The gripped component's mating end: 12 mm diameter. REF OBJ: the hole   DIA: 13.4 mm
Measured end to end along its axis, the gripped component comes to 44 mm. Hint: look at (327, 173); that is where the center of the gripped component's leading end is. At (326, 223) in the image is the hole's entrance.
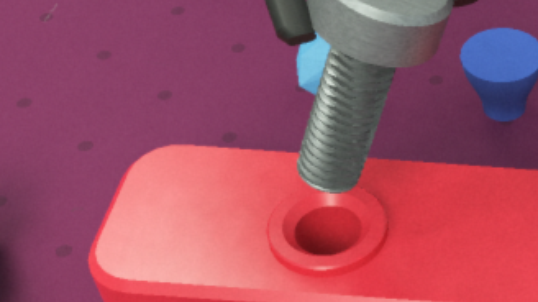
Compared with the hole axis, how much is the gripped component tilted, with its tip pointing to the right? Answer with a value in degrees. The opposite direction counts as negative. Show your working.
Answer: Tip at (327, 173)
30 mm back along its center line: (367, 44)
If it were straight, that would be at (302, 46)
The difference has a component of 64.5 px to the right
At about 6.02 px/mm, that's 64.5 / 6.02 = 10.7 mm
Its rear end leans asin(10.7 / 30) = 21° that way, so its tip points to the left
Final answer: -21

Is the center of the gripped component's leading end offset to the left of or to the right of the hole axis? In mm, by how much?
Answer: 2.0 mm right

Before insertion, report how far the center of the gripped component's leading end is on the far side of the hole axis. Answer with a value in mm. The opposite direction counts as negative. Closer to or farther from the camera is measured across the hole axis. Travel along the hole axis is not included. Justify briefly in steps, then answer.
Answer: Tip at (327, 173), hole at (326, 223)
Gap along the axis ≈ 17.6 mm
Pushed straight in, it lands at (340, 236)
Its miss has a component of 15.4 px nearer to the camera
Scale that way ≈ 3.7 px/mm
Offset = 15.4 / 3.7 = 4.2 mm
Final answer: -4.2
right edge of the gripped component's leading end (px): (357, 175)
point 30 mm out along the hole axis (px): (303, 110)
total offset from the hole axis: 4.6 mm
